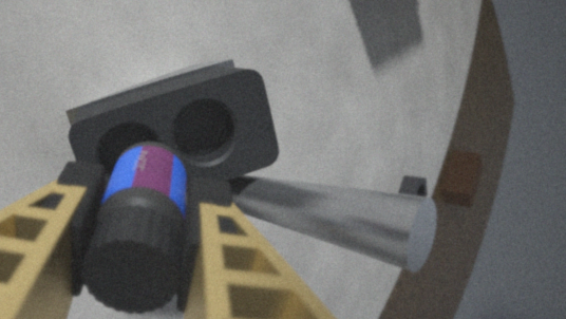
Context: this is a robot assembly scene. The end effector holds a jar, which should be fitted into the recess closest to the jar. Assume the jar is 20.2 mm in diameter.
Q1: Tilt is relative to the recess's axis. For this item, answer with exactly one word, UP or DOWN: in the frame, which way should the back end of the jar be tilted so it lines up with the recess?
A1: UP

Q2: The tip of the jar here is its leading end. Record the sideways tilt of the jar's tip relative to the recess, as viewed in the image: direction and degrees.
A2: Right, 12°

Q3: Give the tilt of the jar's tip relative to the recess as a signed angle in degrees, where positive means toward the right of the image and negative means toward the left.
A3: +12°

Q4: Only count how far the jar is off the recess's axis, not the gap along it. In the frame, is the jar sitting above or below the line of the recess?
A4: Above

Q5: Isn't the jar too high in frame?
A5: Yes

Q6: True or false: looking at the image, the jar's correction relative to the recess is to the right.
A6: False

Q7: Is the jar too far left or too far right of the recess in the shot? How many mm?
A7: Right, 3.7 mm

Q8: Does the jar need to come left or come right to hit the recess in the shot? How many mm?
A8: Left, 3.7 mm
